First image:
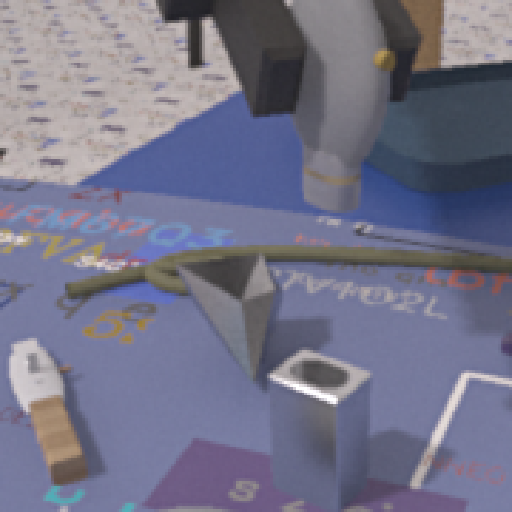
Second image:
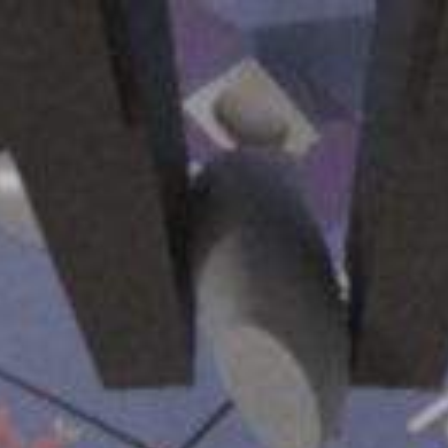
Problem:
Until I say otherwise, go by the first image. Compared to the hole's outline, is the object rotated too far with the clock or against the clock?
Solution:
with

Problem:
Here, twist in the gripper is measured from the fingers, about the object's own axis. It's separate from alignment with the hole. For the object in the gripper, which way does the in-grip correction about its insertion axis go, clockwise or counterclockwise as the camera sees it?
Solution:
clockwise

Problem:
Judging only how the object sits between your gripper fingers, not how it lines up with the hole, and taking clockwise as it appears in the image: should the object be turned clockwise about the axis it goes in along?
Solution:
Yes

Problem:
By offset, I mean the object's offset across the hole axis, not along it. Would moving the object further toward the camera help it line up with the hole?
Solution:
Yes

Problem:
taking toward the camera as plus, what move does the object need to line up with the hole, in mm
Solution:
+4 mm

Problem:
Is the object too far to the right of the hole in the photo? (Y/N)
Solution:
Y

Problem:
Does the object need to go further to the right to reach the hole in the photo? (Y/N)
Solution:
N
